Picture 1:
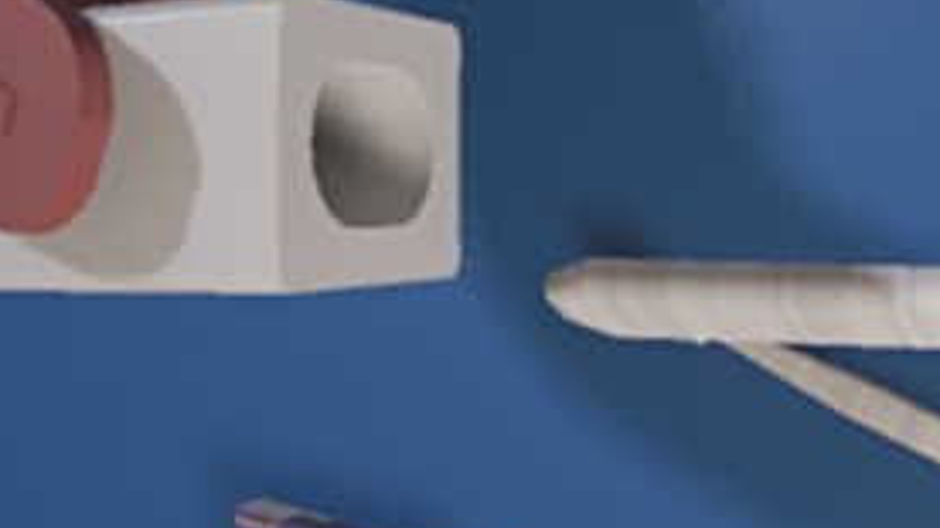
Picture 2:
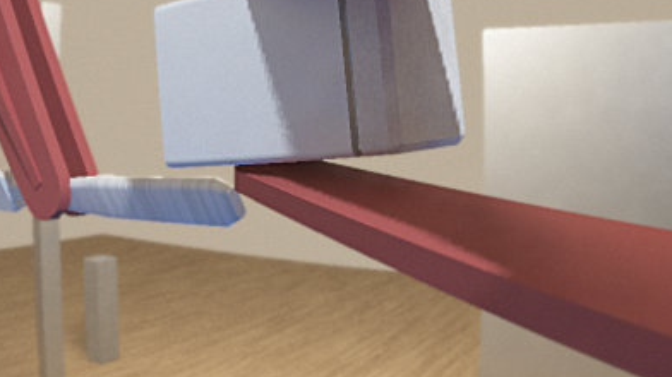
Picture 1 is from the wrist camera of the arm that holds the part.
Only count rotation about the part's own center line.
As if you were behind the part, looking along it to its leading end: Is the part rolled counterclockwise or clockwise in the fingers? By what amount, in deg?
clockwise, 25°
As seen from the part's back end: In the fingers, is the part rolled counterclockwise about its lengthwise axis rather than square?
no
